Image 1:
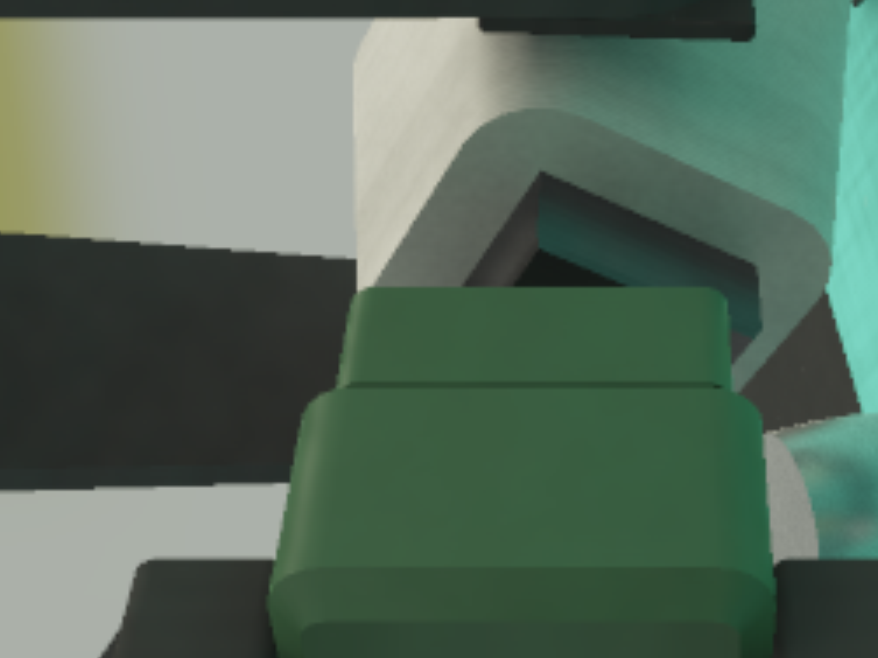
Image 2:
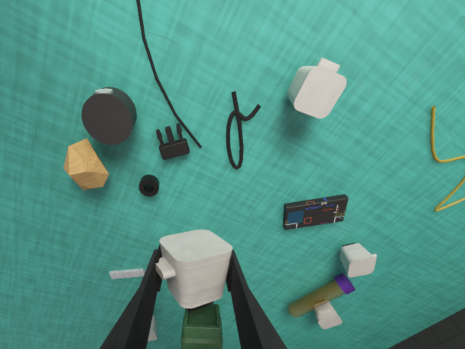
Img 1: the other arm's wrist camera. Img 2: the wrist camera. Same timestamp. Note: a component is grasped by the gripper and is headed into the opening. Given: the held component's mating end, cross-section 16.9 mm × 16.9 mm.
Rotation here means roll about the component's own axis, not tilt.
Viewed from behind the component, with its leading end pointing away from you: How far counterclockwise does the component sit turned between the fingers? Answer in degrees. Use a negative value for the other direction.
+27

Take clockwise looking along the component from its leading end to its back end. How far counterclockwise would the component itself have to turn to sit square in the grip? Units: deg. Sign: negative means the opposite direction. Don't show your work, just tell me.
+27

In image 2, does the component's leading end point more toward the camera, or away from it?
Away

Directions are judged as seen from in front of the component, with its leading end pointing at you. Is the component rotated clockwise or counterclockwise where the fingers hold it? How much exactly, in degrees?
Clockwise, 27 degrees

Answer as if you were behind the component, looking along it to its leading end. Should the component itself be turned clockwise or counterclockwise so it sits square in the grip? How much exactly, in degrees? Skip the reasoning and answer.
Clockwise, 27 degrees
